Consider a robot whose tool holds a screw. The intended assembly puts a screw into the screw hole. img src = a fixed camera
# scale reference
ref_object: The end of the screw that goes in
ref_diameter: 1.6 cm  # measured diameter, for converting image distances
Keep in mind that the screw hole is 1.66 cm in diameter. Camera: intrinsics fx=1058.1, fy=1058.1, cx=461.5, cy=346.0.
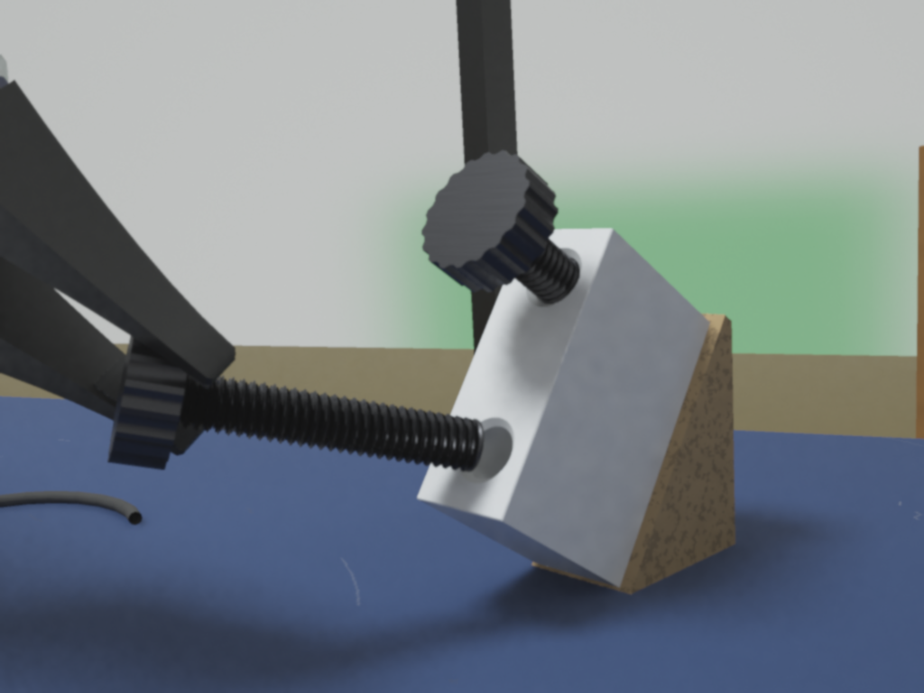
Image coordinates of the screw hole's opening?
(485,449)

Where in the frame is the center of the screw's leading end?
(474,445)

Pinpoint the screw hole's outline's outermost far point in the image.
(469,439)

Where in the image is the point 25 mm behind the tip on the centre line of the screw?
(391,432)

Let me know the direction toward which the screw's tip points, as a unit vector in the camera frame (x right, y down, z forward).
[0.93, 0.18, 0.32]

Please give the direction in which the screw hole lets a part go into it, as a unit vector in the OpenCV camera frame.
[0.63, 0.45, 0.64]

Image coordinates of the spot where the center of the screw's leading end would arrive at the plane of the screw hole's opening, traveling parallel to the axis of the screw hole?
(482,450)

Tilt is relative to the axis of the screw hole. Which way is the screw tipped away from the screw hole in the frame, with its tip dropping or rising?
rising

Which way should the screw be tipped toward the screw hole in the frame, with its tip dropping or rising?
dropping

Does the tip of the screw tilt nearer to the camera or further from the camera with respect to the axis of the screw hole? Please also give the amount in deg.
21.3 deg nearer

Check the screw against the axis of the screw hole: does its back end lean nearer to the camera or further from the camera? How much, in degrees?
21.3 deg further

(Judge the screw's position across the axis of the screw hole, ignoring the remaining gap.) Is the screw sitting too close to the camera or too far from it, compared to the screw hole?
Too far

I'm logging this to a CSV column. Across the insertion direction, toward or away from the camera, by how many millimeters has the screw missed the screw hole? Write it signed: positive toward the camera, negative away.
-1.1

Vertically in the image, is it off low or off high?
Low
